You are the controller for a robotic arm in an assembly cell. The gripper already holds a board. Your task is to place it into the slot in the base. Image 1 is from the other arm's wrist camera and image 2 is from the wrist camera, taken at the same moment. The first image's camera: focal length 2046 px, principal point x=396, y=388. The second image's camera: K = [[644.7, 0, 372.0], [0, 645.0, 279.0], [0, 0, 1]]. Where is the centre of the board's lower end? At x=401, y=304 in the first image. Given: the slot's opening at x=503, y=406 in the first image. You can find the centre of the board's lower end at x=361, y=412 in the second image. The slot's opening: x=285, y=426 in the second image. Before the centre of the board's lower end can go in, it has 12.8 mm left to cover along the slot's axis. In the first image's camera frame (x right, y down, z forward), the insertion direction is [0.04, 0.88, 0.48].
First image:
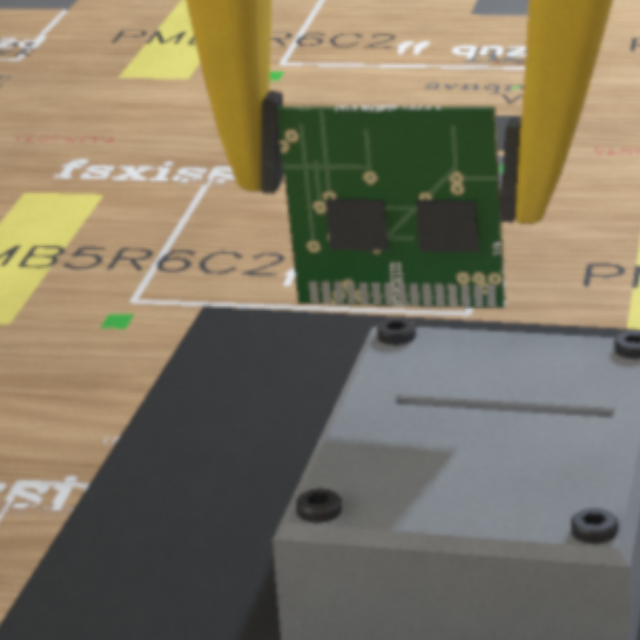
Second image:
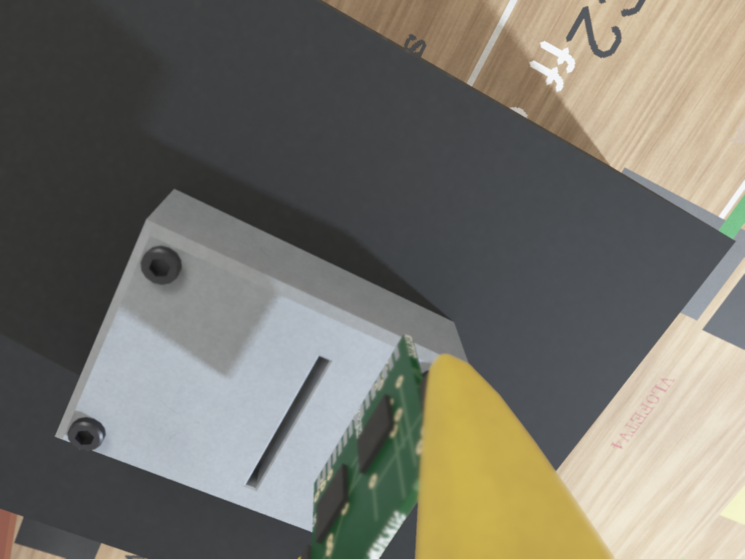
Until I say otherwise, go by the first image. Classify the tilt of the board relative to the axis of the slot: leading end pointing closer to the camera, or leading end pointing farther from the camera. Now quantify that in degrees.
closer, 0.4°
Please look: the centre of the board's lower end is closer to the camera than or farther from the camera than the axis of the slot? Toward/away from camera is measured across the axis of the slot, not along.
farther
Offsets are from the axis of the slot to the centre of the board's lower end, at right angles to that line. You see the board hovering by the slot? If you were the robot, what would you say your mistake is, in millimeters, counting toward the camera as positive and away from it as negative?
-10.4 mm
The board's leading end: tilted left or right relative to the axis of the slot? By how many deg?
right, 1.8°
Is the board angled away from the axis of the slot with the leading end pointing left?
no
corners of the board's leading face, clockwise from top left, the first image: x=300, y=300, x=506, y=304, x=505, y=309, x=297, y=304
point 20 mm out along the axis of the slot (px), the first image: x=501, y=288
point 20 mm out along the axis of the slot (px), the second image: x=276, y=498
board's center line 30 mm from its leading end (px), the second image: x=371, y=543
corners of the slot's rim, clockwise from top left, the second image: x=318, y=356, x=329, y=361, x=255, y=489, x=245, y=485
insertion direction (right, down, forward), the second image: [-0.04, -0.39, 0.92]
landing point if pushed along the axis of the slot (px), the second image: x=359, y=373
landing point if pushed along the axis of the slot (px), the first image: x=404, y=377
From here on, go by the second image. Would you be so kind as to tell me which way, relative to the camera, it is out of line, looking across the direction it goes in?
Toward the camera
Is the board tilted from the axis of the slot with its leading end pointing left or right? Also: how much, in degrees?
left, 0.8°
